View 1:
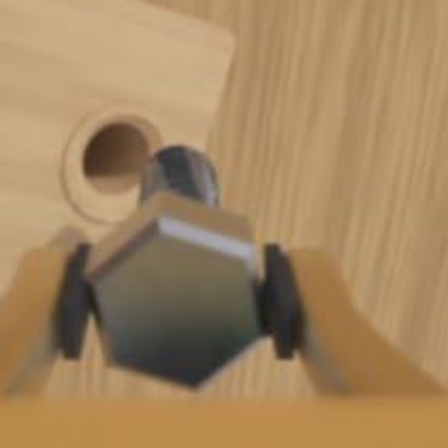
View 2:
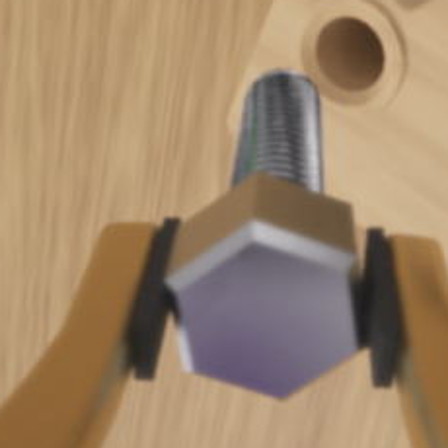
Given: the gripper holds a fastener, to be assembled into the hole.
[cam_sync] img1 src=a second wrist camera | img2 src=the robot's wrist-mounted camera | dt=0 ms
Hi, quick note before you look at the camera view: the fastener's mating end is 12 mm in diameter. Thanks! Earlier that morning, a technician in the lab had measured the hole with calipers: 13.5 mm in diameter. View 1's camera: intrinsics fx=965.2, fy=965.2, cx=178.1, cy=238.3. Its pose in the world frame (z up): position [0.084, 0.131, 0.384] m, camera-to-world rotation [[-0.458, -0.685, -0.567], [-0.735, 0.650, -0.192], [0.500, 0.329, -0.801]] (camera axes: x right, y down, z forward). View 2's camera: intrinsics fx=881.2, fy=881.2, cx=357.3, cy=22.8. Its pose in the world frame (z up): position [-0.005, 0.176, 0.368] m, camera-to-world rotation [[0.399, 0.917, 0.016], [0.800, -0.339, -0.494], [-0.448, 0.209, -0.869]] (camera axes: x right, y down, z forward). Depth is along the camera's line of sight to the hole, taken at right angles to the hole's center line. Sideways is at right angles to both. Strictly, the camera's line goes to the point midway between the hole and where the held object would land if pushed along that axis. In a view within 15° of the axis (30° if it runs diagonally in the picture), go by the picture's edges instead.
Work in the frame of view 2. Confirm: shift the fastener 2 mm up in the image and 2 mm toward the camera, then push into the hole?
Not yet. Tilt the fastener's tail end 20° up in the image and 23° away from the camera, pivoting on its tip. Then make that move, and push it straight in.
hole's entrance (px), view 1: [121, 162]
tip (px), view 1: [178, 179]
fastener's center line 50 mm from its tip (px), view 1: [178, 305]
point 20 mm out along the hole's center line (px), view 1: [179, 196]
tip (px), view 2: [282, 103]
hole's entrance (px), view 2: [344, 57]
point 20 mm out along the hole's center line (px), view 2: [283, 89]
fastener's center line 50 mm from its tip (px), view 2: [269, 310]
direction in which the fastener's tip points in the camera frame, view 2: [-0.05, -0.33, 0.94]
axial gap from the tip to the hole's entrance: 19 mm
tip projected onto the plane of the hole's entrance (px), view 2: [341, 70]
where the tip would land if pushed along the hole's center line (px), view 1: [123, 148]
